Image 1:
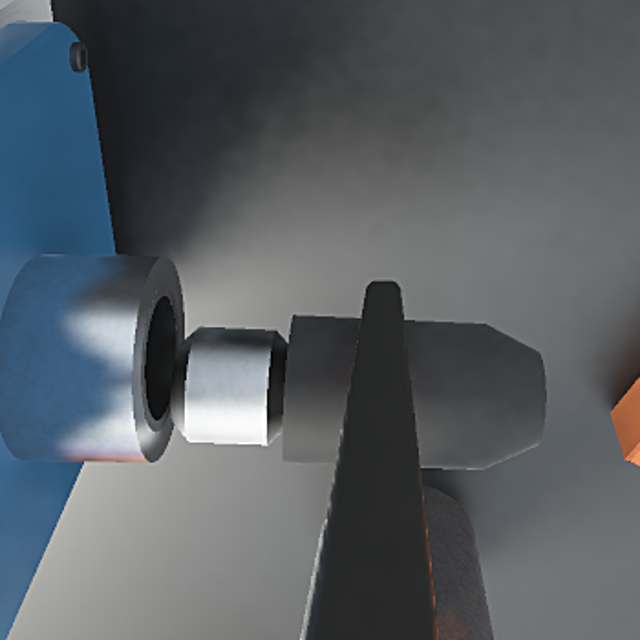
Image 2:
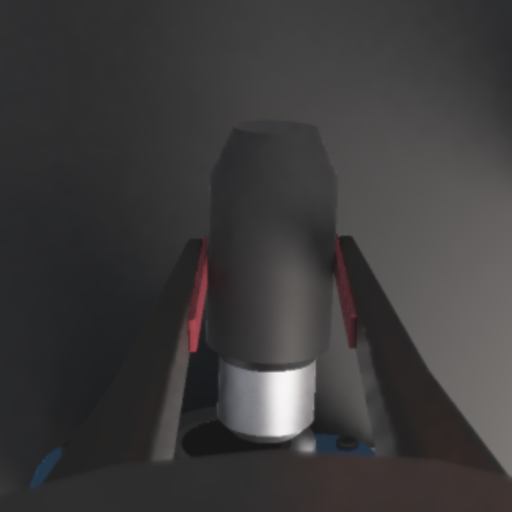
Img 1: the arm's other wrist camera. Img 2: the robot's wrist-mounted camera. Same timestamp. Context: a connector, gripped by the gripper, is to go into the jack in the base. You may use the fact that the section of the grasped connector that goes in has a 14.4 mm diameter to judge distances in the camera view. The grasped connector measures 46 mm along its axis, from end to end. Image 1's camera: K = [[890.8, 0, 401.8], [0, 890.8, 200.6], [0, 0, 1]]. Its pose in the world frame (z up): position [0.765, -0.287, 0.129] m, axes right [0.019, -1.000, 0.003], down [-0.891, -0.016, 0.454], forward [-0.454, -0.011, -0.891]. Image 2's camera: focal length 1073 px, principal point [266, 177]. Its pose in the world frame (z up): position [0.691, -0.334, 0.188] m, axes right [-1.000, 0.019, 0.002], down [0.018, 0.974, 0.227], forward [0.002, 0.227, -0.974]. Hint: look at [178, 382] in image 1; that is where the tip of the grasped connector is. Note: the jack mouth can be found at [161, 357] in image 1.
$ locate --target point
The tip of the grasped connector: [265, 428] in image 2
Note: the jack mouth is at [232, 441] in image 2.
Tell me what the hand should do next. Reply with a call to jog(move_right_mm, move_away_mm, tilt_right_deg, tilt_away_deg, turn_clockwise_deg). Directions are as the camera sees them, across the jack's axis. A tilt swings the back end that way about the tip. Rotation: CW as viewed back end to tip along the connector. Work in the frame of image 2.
jog(-5.0, -1.2, -3, -1, 0)
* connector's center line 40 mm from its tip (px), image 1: [491, 395]
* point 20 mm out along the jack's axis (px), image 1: [324, 359]
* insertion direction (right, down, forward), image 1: [-1.00, -0.02, -0.01]
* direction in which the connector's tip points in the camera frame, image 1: [-1.00, -0.05, -0.05]
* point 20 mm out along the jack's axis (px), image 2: [228, 314]
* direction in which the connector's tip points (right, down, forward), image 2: [-0.03, 0.98, 0.21]
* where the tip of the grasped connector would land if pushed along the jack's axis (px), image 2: [265, 436]
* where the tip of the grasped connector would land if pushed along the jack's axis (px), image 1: [168, 382]
